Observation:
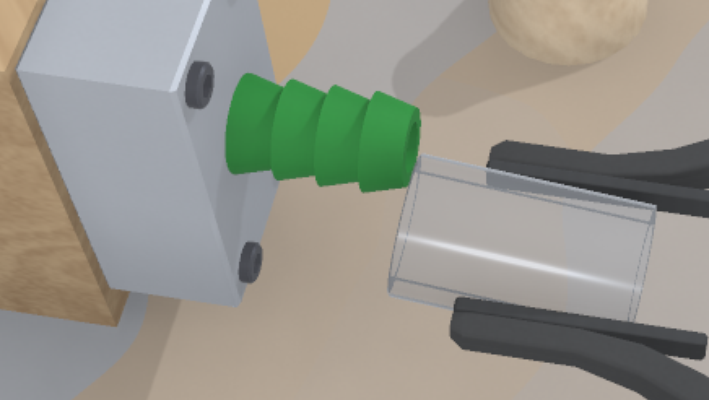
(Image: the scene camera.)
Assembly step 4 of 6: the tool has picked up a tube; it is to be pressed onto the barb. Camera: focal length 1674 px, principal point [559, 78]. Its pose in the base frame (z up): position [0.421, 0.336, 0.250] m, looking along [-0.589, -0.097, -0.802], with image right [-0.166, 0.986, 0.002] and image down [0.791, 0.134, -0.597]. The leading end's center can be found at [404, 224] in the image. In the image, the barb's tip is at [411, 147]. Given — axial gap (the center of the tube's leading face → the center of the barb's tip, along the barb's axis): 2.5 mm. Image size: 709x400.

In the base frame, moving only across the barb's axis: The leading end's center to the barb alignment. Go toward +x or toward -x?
-x
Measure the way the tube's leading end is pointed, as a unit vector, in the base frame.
[-0.01, -0.99, 0.12]
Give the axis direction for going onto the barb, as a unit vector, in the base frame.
[0.00, -1.00, 0.00]
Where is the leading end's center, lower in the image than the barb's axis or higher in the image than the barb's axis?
Lower
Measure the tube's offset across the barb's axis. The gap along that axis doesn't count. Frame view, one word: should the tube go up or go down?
up
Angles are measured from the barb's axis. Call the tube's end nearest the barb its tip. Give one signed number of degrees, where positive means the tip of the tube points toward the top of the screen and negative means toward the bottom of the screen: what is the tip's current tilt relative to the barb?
4
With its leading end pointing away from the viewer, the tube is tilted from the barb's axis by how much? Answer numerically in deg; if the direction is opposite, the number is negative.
-5
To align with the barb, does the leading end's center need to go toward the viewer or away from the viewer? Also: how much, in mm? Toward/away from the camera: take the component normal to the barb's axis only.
10.3 mm away
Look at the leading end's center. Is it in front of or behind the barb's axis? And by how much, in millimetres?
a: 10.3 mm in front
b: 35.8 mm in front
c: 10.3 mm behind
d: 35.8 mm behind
a
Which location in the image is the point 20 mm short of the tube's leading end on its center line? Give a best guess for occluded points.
[539, 254]
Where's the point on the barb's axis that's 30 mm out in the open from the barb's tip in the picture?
[607, 175]
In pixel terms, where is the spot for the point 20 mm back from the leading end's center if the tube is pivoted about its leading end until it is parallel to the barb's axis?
[540, 244]
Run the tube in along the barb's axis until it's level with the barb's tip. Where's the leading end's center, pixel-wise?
[387, 221]
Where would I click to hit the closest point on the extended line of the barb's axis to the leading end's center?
[427, 149]
